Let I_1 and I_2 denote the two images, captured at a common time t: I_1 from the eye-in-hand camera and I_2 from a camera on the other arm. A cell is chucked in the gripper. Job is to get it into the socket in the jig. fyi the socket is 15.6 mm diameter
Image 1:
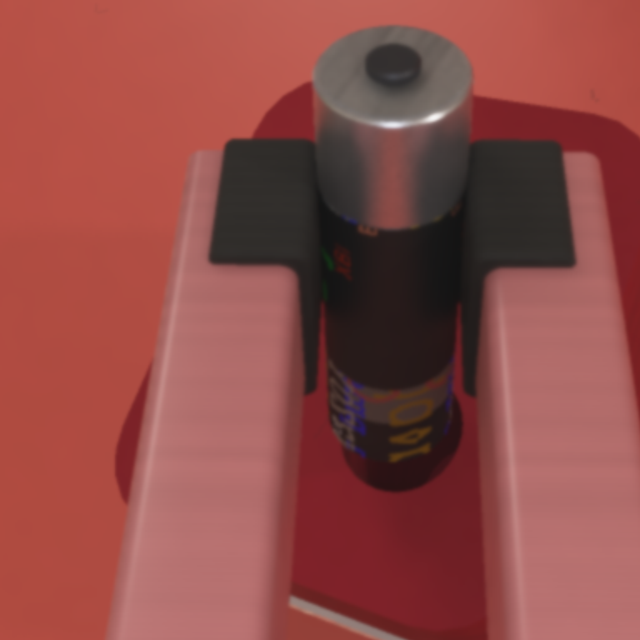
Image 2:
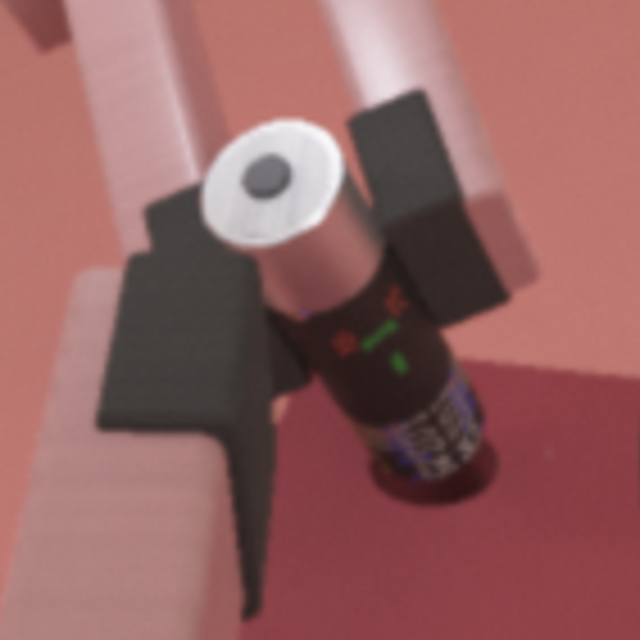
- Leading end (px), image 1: [389, 413]
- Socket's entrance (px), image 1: [400, 428]
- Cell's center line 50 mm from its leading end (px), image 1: [393, 70]
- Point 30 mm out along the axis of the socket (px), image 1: [303, 337]
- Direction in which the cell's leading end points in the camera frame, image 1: [0.02, 0.68, 0.73]
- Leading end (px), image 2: [427, 427]
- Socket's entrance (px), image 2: [433, 464]
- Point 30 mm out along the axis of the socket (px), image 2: [426, 254]
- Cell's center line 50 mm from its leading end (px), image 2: [269, 181]
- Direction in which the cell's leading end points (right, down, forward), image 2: [0.32, 0.46, 0.83]
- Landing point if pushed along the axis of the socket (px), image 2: [428, 464]
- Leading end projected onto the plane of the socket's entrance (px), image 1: [405, 428]
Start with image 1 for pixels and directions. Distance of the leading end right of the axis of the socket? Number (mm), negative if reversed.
1
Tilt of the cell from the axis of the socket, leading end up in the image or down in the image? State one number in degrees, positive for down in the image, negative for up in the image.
17
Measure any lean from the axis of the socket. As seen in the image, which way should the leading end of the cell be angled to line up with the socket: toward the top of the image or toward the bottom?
top
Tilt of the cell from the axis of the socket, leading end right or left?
Left
